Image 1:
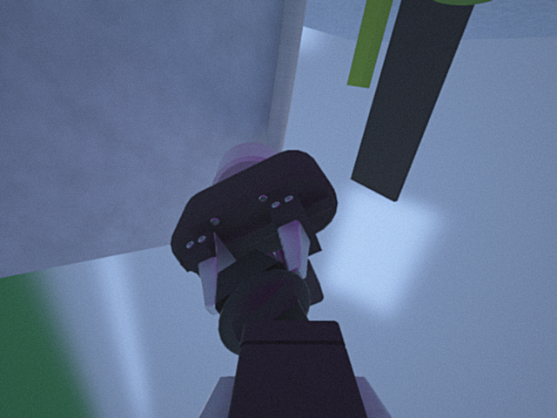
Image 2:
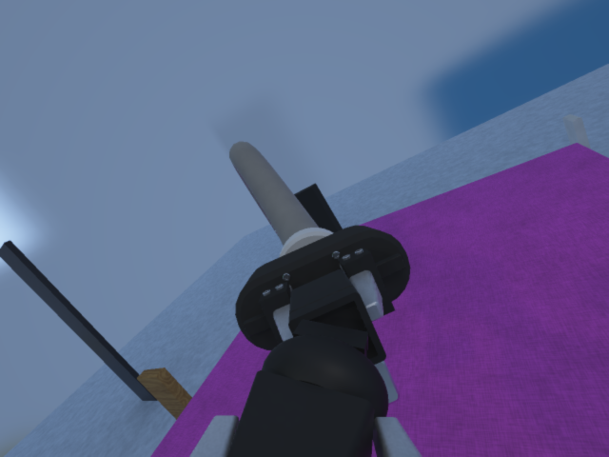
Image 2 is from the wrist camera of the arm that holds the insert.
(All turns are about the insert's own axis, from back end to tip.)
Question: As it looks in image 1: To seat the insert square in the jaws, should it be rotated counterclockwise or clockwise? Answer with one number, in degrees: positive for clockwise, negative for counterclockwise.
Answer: -3

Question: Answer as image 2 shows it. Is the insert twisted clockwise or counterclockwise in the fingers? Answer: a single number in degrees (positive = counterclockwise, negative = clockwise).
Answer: 3

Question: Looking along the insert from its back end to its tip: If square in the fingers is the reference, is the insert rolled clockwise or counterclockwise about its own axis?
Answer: Counterclockwise

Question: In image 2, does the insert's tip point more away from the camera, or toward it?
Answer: Away
